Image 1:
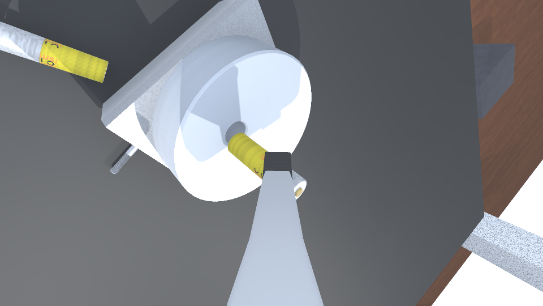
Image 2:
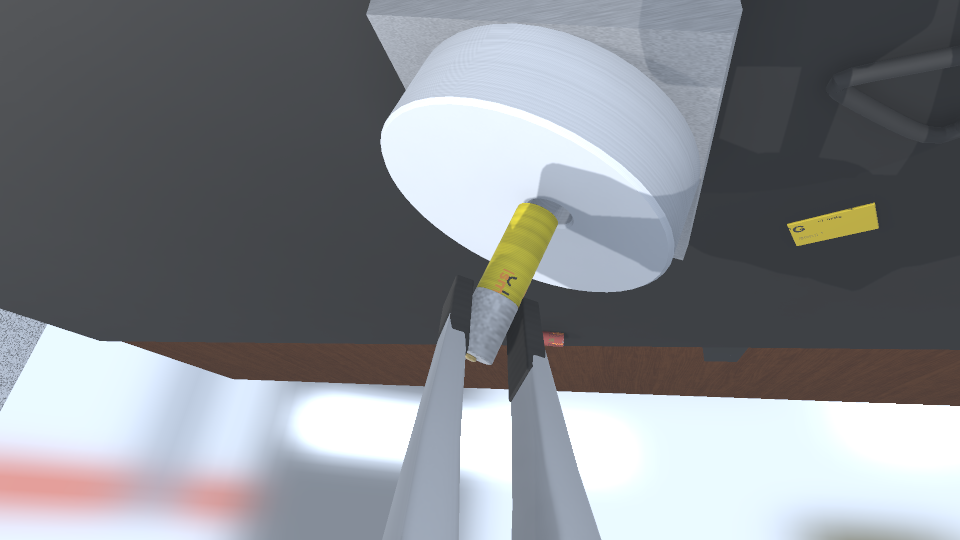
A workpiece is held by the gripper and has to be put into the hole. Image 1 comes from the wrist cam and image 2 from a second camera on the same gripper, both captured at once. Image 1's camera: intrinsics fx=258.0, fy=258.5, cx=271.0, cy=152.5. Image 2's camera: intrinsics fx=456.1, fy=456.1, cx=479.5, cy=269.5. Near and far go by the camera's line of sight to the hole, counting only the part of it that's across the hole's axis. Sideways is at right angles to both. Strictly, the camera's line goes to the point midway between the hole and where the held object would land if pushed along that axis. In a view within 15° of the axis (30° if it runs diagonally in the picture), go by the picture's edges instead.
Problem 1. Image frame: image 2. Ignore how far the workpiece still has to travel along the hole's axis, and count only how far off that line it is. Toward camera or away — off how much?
3 mm toward the camera.

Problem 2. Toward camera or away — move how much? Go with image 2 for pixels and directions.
3 mm away from the camera.

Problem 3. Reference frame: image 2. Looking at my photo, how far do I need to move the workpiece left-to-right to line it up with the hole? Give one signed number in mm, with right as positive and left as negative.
+3 mm

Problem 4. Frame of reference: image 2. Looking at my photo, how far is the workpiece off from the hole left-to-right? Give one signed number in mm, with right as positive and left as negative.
-3 mm

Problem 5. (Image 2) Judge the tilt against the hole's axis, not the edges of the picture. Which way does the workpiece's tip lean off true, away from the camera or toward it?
Toward

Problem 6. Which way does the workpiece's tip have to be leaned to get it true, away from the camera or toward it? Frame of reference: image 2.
Away

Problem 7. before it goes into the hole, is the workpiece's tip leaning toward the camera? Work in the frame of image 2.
yes
